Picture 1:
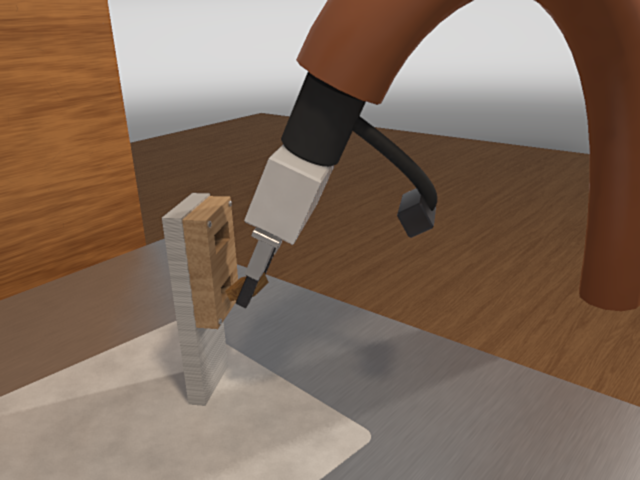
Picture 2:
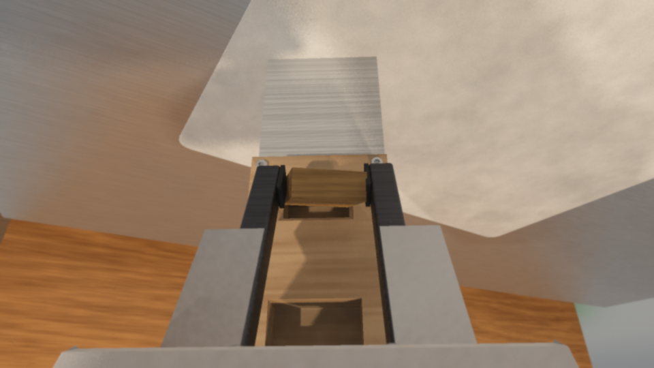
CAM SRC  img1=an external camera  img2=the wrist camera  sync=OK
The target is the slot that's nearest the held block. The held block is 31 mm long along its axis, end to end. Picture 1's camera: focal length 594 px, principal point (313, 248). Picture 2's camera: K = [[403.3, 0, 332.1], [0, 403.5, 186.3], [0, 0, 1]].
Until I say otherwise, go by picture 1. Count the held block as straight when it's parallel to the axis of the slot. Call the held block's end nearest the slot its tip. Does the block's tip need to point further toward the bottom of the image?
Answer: No
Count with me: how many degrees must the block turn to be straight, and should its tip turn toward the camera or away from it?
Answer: 22 degrees, toward the camera.
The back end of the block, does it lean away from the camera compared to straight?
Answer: No
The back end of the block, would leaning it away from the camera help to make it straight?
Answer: Yes
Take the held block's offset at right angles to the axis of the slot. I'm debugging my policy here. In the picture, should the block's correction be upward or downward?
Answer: Upward
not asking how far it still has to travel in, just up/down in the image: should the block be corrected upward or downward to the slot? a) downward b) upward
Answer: b
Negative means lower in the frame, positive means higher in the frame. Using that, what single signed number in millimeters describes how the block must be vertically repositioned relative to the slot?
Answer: +1.2 mm
